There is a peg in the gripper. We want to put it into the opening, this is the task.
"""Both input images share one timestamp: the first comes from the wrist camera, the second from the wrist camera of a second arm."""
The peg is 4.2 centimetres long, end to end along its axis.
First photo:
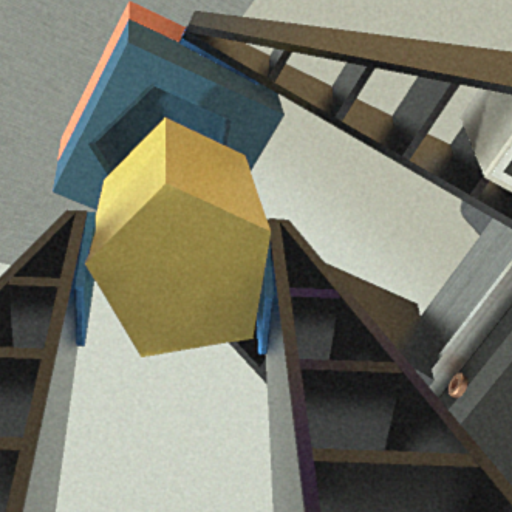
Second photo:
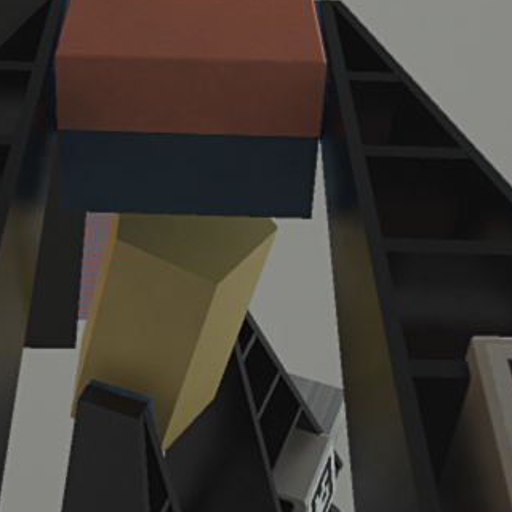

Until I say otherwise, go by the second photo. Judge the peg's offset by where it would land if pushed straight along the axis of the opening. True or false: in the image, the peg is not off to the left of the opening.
True
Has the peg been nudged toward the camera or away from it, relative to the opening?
Toward it
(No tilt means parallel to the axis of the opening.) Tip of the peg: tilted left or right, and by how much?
Right by 11.0°
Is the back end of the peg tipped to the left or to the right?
left
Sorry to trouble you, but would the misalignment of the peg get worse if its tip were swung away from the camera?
No
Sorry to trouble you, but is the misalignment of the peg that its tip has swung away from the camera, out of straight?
No
